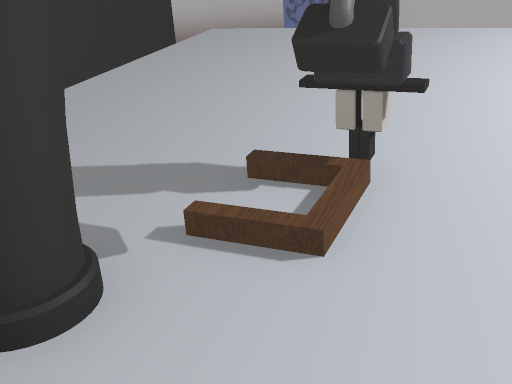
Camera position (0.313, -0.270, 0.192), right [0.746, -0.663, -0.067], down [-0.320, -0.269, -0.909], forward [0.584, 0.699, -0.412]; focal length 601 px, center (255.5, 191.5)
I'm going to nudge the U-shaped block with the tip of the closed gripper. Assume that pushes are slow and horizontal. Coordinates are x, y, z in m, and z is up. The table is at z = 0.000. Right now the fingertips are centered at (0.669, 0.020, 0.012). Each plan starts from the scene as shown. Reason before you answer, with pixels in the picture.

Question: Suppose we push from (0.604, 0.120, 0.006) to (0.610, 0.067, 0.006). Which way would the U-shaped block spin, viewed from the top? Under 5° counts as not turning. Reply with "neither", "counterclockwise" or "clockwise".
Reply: Center of mass: (299, 197)
Path: (223, 158) to (270, 172)
Looking along the push, its line passes 0.030 m left of the center of mass.
Pushing on the left turns it clockwise.
Answer: clockwise

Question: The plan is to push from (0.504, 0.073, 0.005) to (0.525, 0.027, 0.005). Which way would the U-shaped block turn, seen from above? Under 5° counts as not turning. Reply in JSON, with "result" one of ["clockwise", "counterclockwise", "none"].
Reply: Center of mass: (299, 197)
Path: (155, 214) to (218, 224)
Looking along the push, its line passes 0.047 m right of the center of mass.
Pushing on the right turns it counterclockwise.
Answer: {"result": "counterclockwise"}
